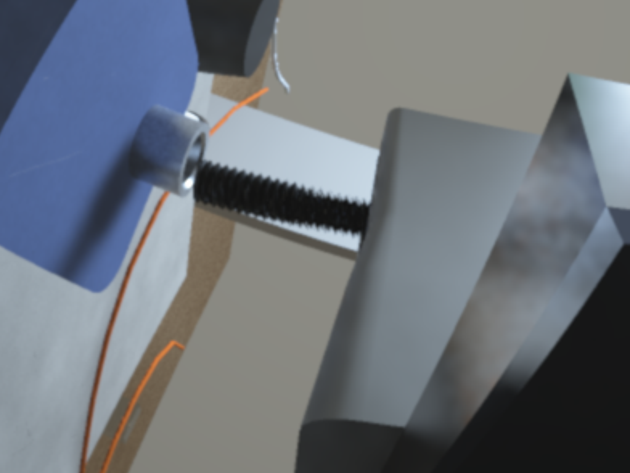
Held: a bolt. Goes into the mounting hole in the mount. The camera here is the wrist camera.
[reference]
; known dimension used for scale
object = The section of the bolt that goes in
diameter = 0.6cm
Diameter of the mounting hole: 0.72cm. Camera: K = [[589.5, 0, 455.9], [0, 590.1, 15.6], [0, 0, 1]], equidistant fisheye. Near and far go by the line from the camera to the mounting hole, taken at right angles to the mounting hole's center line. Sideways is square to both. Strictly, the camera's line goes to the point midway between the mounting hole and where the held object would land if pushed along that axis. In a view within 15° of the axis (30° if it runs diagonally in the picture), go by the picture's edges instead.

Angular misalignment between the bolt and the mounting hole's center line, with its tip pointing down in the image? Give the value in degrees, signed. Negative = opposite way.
+5
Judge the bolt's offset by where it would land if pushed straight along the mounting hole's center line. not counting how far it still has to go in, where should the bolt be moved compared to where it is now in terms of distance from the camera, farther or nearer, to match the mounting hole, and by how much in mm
farther, 2.0 mm
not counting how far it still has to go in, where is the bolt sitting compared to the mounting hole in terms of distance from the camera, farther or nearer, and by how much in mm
nearer, 2.0 mm
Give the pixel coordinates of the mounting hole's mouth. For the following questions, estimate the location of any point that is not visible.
x=194, y=160
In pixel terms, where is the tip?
x=199, y=180
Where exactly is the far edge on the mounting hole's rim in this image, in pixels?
x=200, y=163
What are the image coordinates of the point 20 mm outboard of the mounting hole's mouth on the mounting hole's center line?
x=334, y=209
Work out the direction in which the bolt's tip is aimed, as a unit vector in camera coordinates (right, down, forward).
[-0.97, -0.22, -0.11]
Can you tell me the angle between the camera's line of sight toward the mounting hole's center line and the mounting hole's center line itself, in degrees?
75°
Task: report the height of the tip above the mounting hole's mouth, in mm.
2.0 mm
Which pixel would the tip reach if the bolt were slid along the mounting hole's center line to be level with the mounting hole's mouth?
x=185, y=175
